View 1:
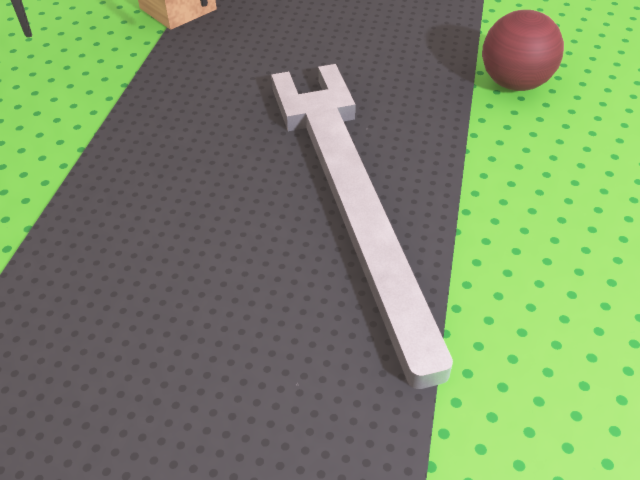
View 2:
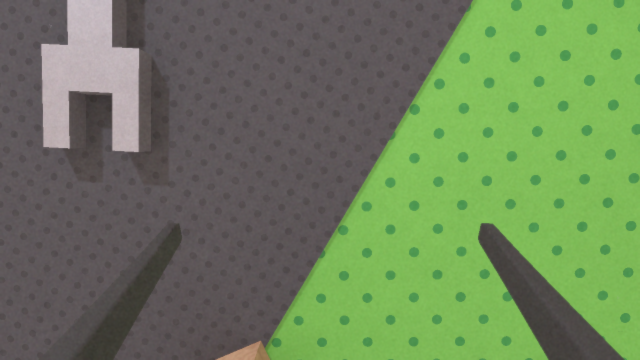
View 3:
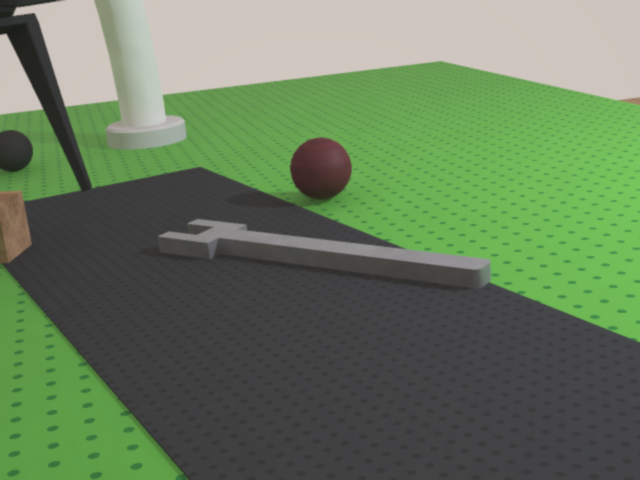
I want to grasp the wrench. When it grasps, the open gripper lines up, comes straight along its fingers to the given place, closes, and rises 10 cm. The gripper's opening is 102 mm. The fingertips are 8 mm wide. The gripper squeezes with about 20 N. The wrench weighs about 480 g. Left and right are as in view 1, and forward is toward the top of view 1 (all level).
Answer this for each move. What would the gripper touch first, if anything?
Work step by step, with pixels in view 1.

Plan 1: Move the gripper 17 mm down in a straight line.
Path of the gripper's tip: (119, 20) to (125, 45)
Height above the table: 52 mm to 35 mm
Nothing is in the way.
Answer: Nothing
